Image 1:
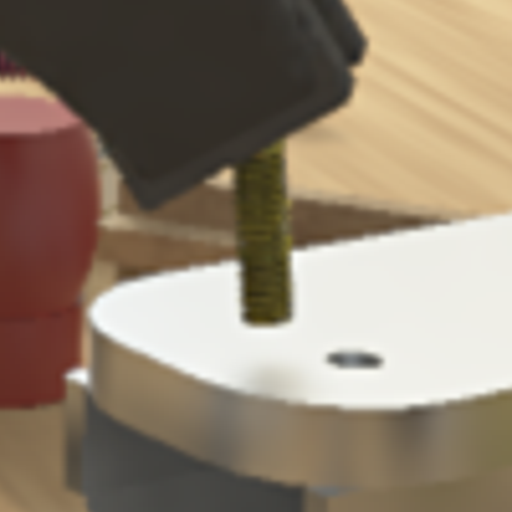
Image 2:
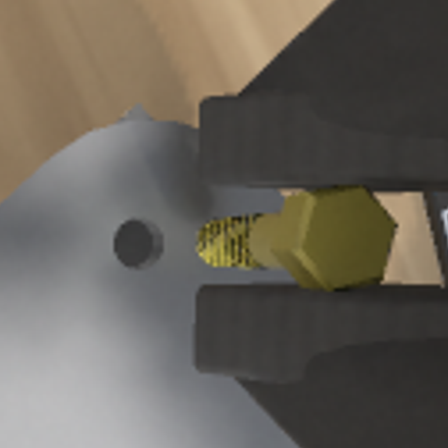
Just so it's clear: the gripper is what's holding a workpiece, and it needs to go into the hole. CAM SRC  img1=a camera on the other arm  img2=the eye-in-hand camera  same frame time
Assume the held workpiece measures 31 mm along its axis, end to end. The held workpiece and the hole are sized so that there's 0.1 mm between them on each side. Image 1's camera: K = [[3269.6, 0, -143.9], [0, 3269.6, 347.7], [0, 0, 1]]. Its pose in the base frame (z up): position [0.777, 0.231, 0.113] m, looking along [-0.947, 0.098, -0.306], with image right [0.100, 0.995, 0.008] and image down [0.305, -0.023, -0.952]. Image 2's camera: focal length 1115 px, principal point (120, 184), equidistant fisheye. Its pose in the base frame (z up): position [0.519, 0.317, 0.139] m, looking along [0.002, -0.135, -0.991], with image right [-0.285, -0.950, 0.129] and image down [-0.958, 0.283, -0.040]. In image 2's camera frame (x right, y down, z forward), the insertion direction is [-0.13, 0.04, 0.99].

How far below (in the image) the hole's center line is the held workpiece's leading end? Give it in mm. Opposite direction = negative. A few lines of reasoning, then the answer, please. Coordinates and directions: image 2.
Tip at (218, 242), hole at (138, 243)
Gap along the axis ≈ 3.2 mm
Pushed straight in, it lands at (212, 242)
Its miss has a component of 1.2 px toward the top of the picture
Scale that way ≈ 9.73 px/mm
Offset = 1.2 / 9.73 = 0.1 mm
So: -0.1
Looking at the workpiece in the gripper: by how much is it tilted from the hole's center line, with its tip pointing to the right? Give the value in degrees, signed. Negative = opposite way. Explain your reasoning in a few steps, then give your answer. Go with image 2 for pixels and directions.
Tip at (218, 242)
30 mm back along its center line: (342, 237)
If it were straight, that would be at (305, 247)
The difference has a component of 37.6 px to the right
At about 12.68 px/mm, that's 37.6 / 12.68 = 3.0 mm
Its back end leans asin(3.0 / 30) = 6° that way, so its tip points to the left
So: -6
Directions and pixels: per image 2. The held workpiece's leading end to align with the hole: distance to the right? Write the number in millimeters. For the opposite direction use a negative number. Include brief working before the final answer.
Tip at (218, 242), hole at (138, 243)
Gap along the axis ≈ 3.2 mm
Pushed straight in, it lands at (212, 242)
Its miss has a component of 73.3 px to the right
Scale that way ≈ 9.57 px/mm
Offset = 73.3 / 9.57 = 7.7 mm
So: -7.7
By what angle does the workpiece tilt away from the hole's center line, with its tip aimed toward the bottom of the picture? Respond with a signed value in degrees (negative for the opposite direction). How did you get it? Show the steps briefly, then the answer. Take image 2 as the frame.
Tip at (218, 242)
30 mm back along its center line: (342, 237)
If it were straight, that would be at (305, 247)
The difference has a component of 9.1 px toward the top of the picture
At about 13.38 px/mm, that's 9.1 / 13.38 = 0.7 mm
Its back end leans asin(0.7 / 30) = 1° that way, so its tip points toward the bottom of the picture
So: 1
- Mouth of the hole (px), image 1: (354, 360)
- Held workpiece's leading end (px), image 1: (267, 319)
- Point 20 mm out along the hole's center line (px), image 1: (367, 136)
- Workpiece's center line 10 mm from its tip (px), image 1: (261, 209)
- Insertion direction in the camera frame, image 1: [-0.01, 0.95, 0.31]
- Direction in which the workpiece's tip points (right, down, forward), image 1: [0.09, 0.95, 0.31]
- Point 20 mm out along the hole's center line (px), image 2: (173, 246)
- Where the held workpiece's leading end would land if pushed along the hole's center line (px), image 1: (265, 354)
